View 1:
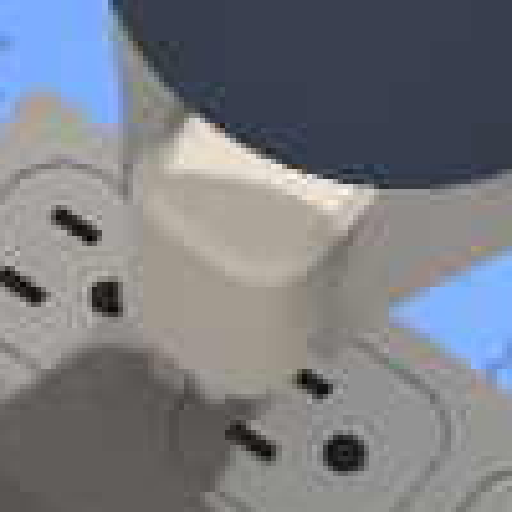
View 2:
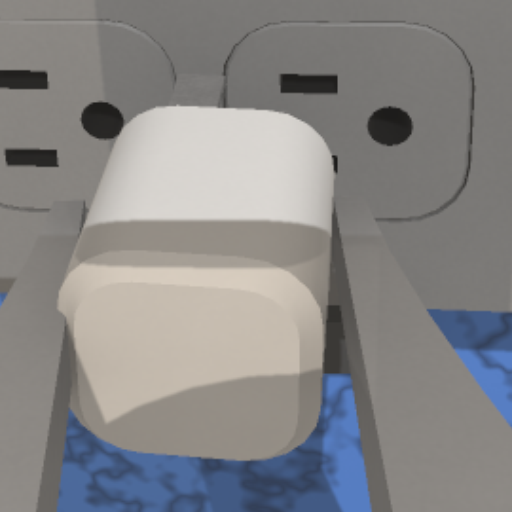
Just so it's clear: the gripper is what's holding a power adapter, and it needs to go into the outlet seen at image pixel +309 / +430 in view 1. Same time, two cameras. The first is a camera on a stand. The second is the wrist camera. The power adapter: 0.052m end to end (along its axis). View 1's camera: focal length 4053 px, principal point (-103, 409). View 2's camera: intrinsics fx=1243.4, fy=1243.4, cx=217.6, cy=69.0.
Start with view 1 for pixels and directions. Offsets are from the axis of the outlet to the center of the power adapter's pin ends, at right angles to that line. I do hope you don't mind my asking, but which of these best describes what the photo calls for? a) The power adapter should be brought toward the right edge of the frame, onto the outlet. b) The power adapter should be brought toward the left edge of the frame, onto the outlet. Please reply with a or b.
a
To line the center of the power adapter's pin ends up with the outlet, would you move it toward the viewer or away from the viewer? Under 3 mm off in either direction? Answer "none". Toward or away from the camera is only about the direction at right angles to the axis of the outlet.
Toward
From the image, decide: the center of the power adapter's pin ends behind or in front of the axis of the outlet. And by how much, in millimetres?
Behind, 7.3 mm
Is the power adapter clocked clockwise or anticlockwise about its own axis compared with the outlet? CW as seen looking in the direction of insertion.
Clockwise
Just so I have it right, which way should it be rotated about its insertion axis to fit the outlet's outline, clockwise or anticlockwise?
Anticlockwise
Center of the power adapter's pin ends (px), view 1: (225, 369)
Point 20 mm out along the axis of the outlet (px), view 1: (323, 359)
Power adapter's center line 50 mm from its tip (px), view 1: (254, 177)
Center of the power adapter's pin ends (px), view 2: (239, 120)
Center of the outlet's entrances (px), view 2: (346, 125)
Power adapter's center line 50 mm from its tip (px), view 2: (189, 362)
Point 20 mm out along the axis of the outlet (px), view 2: (342, 207)
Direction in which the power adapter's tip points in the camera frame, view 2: [0.12, -0.46, 0.88]
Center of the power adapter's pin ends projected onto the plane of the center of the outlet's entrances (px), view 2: (239, 119)
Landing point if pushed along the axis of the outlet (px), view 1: (225, 370)
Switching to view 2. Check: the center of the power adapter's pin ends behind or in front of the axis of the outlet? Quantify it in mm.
Behind, 1.4 mm
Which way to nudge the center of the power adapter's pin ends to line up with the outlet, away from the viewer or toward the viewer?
Toward
